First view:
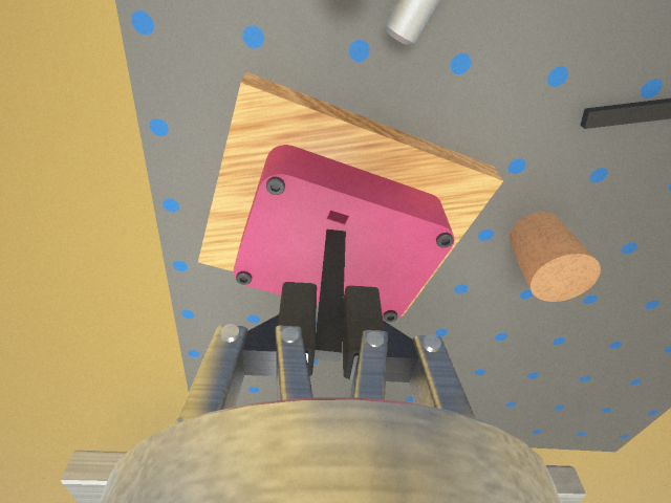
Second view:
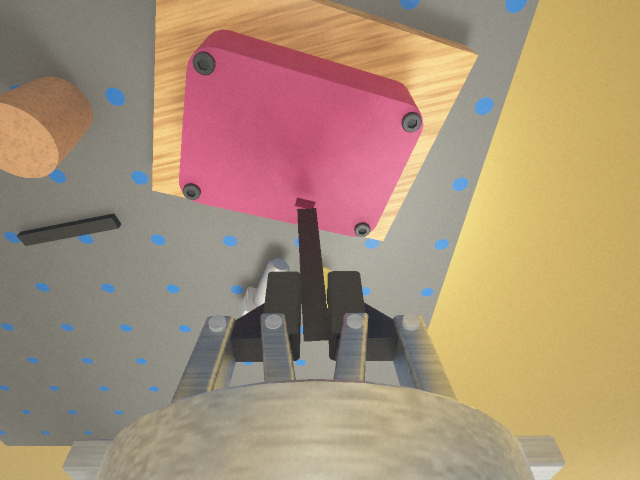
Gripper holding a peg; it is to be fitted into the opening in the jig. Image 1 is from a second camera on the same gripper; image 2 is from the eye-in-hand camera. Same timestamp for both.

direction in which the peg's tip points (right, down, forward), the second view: [-0.07, -0.66, 0.75]
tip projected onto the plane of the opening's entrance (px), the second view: (307, 200)
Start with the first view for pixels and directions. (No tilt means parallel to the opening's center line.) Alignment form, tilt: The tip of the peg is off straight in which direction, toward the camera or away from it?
The tip is off straight by 2.4° away from the camera.
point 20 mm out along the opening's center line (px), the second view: (304, 234)
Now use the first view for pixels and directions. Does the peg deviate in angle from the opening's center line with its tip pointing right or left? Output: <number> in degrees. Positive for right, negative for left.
3.1
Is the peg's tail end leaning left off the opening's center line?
yes
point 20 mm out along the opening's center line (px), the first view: (339, 250)
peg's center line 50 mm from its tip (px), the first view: (328, 335)
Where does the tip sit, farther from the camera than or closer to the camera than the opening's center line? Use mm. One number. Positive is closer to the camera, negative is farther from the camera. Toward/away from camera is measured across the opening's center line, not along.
-1.8
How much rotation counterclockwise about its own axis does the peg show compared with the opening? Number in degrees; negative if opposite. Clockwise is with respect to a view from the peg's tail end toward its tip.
15.9
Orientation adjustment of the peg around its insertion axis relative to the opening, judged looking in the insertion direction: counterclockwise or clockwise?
clockwise
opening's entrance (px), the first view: (337, 217)
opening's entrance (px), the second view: (305, 204)
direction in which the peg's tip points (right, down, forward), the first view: [0.05, -0.60, 0.80]
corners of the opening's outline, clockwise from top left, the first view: (330, 210), (348, 216), (344, 224), (326, 218)
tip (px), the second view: (306, 212)
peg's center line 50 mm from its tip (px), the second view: (314, 316)
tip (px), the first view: (335, 234)
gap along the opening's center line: 8.4 mm
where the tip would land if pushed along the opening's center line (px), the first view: (335, 221)
